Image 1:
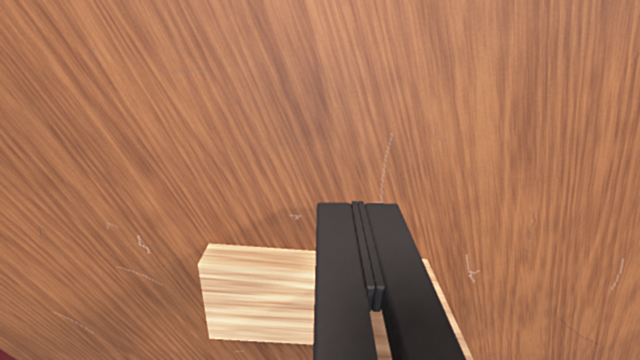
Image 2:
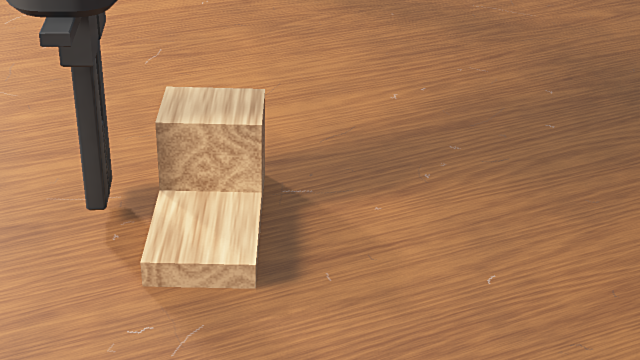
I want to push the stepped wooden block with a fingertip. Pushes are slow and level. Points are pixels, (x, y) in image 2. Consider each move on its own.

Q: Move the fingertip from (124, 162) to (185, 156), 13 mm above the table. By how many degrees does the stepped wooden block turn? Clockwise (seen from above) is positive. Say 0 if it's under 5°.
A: 12

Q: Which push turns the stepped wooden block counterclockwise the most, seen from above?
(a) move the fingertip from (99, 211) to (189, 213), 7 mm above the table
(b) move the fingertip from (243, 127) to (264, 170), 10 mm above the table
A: (a)

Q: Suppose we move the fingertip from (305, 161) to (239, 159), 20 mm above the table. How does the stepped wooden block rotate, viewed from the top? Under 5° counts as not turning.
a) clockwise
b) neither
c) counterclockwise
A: c
